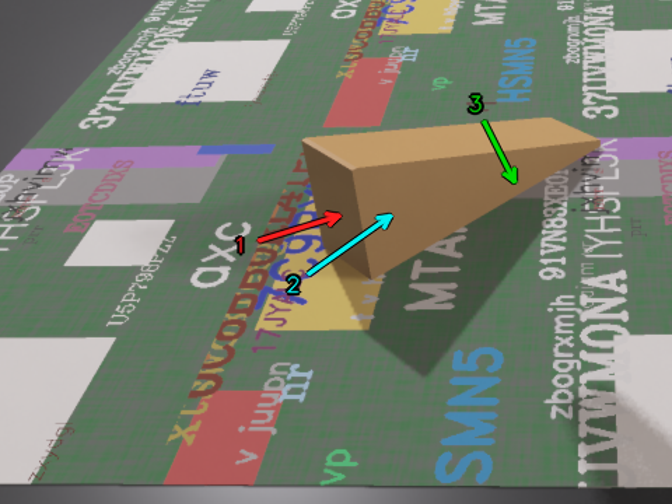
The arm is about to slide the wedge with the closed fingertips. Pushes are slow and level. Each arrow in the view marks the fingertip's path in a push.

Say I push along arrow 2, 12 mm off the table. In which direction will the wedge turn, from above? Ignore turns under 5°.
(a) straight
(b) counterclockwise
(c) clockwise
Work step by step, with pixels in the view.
The push goes from (309, 273) to (390, 216).
In the view, it goes mostly right.
The center of mass is at (432, 178). Projected to the push's height, it's at (433, 185).
The push's line passes through the center of mass.
Pushing right, through the center of mass, slides it with almost no turn.
Answer: a
